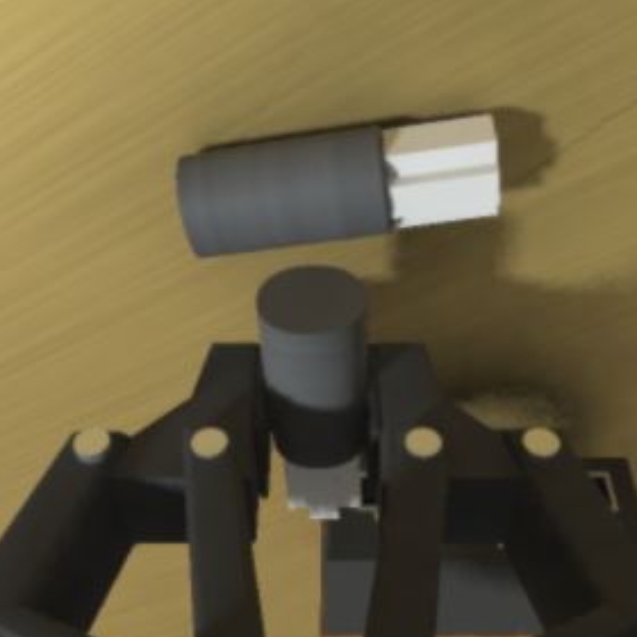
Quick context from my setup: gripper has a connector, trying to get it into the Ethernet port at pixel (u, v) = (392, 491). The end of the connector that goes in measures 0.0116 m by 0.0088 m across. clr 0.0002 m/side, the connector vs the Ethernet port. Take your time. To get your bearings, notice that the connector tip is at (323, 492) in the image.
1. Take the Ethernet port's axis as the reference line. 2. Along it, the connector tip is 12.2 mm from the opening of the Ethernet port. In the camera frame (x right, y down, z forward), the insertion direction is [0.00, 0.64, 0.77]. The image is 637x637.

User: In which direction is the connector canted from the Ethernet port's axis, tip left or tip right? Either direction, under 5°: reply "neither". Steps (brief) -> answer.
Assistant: Tip at (323, 492)
30 mm back along its center line: (315, 369)
If it were straight, that would be at (322, 369)
The difference has a component of 7.0 px left
At about 7.03 px/mm, that's 7.0 / 7.03 = 1.0 mm
Its back end leans asin(1.0 / 30) = 2° that way, so its tip points right
Answer: neither
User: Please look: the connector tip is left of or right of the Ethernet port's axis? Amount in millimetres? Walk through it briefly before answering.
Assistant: Tip at (323, 492), Ethernet port at (392, 491)
Gap along the axis ≈ 12.2 mm
Pushed straight in, it lands at (323, 530)
Its miss has a component of 66.8 px left
Scale that way ≈ 5.42 px/mm
Offset = 66.8 / 5.42 = 12.3 mm
Answer: 12.3 mm left
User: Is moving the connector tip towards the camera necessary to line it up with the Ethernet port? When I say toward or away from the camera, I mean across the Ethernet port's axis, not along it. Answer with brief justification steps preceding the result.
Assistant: Tip at (323, 492), Ethernet port at (392, 491)
Gap along the axis ≈ 12.2 mm
Pushed straight in, it lands at (323, 530)
Its miss has a component of 43.6 px towards the camera
Scale that way ≈ 4.51 px/mm
Offset = 43.6 / 4.51 = 9.7 mm
Answer: No
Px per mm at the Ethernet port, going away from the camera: 4.3
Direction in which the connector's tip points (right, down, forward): [0.03, 0.64, 0.77]
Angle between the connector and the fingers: 90°
